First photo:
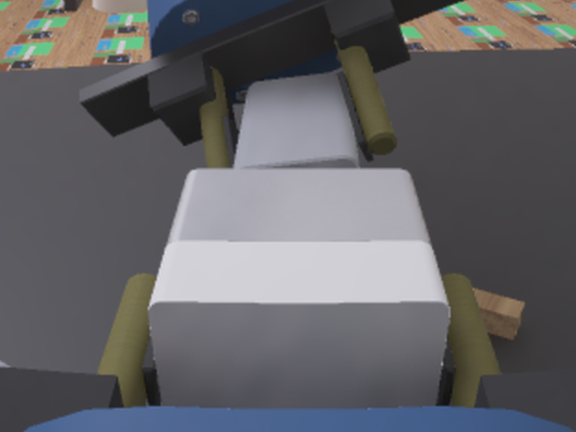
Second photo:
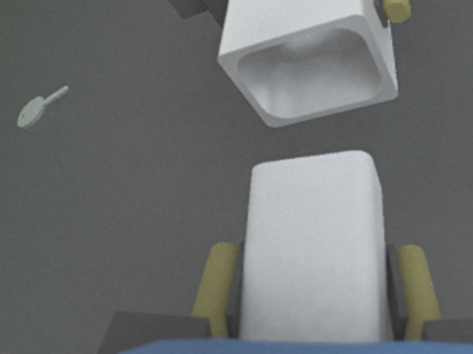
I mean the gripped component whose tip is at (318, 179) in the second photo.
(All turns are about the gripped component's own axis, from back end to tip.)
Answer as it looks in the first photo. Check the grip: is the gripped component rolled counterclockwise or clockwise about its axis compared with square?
clockwise
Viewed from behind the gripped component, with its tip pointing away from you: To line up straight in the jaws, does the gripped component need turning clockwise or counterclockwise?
clockwise
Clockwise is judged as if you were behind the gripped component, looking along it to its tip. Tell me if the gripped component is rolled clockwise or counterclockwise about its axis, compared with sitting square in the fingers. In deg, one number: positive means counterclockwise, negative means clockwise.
14.9
